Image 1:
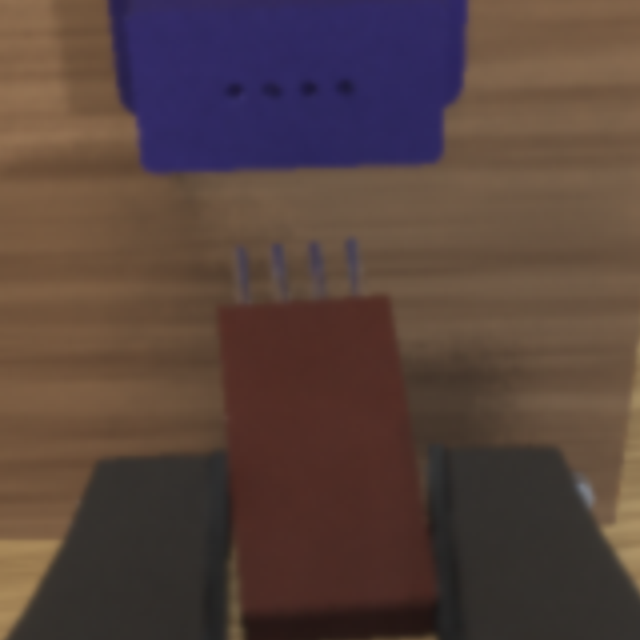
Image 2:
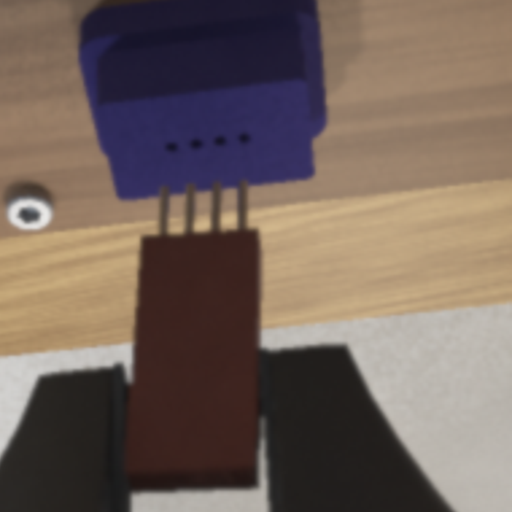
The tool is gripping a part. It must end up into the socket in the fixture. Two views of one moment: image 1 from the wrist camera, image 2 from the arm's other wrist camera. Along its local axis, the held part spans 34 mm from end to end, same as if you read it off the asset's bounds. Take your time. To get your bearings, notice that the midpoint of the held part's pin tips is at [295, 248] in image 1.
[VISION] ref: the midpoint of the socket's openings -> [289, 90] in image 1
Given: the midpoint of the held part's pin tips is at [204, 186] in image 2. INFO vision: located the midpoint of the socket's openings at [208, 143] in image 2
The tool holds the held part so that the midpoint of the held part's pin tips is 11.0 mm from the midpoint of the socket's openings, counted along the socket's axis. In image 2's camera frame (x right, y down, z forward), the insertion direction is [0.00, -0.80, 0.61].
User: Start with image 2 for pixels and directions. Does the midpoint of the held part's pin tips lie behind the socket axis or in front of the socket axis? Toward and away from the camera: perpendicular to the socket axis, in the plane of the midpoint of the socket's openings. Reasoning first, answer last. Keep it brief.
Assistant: Image 2: tip at [204, 186], socket at [208, 143]
Image 1: tip at [295, 248], socket at [289, 90]
Let g be the gap along the axis, d the offset away from image 2's camera, and s the offset to the right in image 2
s ≈ -0.6 mm
In image 2 it looks 4.1 mm out along the axis: 0.68 g + 0.74 d = 4.1
In image 1 it looks 10.4 mm out along the axis: 0.62 g - 0.79 d - 0.06 s = 10.4
Solving: g = 11.0 mm, d = -4.5 mm
Final answer: in front
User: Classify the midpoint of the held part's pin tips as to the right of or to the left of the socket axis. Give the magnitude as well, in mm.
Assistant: 0.6 mm left
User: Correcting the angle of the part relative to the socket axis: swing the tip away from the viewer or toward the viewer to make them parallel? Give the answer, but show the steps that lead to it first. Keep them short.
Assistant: If it were straight, the part would be seen about 44° from end-on
It's seen about 47° from end-on
Its back end leans 47 - 44 = 3° away from the viewer, so its tip points toward the viewer
Final answer: away
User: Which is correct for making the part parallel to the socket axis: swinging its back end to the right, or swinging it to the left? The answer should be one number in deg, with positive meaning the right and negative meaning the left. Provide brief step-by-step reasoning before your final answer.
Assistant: Tip at [204, 186]
30 mm back along its center line: [193, 445]
If it were straight, that would be at [214, 435]
The difference has a component of 21.5 px to the left
At about 11.75 px/mm, that's 21.5 / 11.75 = 1.8 mm
Its back end leans asin(1.8 / 30) = 3° that way, so its tip points to the right
Final answer: 3
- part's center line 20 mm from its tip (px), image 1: [320, 457]
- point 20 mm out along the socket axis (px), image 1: [292, 290]
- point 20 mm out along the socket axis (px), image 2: [214, 286]
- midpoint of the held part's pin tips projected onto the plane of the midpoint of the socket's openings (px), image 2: [200, 110]
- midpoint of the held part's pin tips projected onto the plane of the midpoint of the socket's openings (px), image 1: [293, 143]
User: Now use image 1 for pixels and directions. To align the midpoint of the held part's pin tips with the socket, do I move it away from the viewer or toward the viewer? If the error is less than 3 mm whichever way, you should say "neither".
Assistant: toward
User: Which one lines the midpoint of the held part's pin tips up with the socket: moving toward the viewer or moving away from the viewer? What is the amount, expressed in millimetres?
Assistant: 4.6 mm toward
